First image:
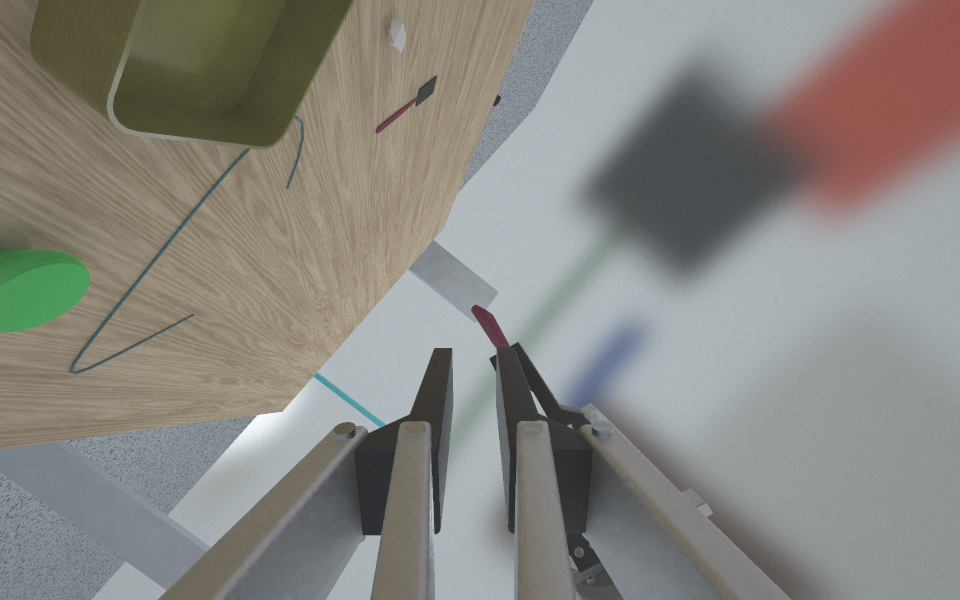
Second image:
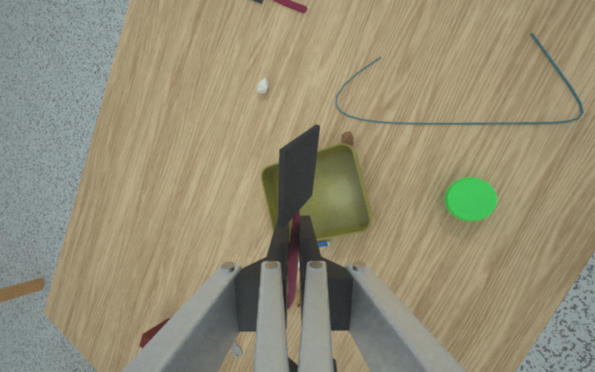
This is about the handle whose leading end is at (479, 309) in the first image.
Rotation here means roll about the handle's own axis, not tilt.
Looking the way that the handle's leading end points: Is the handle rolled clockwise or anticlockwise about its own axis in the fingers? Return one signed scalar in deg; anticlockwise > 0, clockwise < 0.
-30
